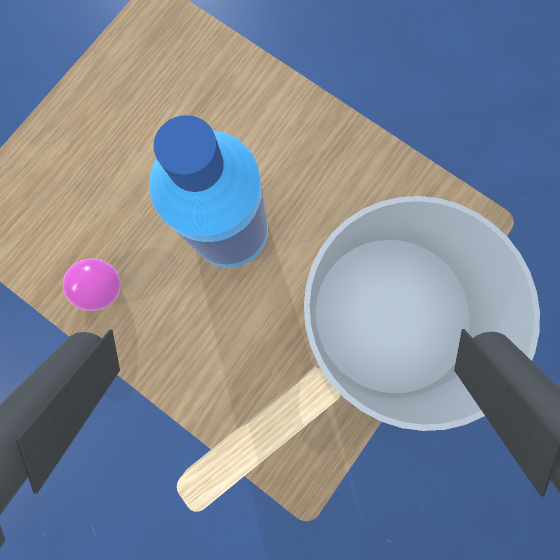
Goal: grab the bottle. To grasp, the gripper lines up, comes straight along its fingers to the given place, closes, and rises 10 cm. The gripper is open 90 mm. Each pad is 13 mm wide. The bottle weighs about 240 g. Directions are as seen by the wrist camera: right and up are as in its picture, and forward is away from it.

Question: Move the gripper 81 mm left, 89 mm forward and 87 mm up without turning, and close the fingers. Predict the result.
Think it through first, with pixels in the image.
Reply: Open fingertips: [27, 141] and [209, 139]
Their height above the table: 124 mm
Way in: a finger hits the bottle at [201, 156].
Answer: A finger hits the bottle on the way in.
